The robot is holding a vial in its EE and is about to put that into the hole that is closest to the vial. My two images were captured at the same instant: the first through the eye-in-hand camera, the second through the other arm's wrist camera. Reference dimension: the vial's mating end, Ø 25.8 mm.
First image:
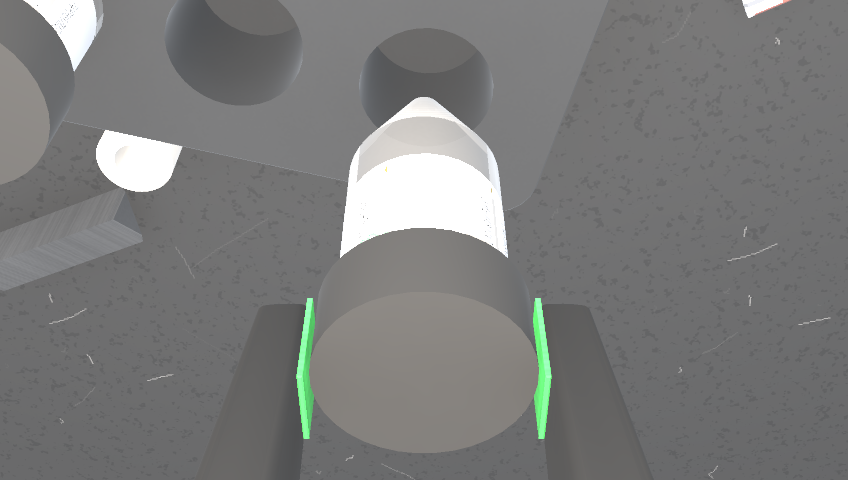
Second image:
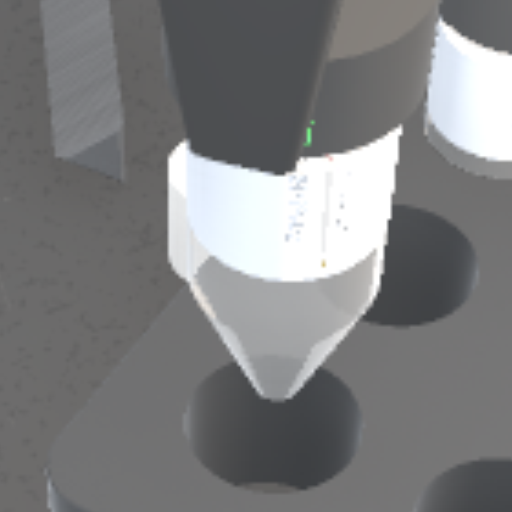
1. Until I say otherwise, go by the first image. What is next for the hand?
It's lined up and straight, so guide it straight in.
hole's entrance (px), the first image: (426, 89)
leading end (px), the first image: (423, 111)
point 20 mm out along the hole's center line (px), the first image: (424, 144)
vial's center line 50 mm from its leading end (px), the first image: (423, 282)
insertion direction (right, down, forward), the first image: [0.02, -0.62, 0.79]
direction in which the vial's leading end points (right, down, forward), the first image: [0.00, -0.62, 0.79]
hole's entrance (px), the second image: (273, 422)
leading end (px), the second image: (276, 383)
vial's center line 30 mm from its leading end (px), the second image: (286, 230)
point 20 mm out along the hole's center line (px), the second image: (280, 328)
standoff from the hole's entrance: 8.3 mm
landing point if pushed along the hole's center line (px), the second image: (274, 421)
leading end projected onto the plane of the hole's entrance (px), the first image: (424, 89)
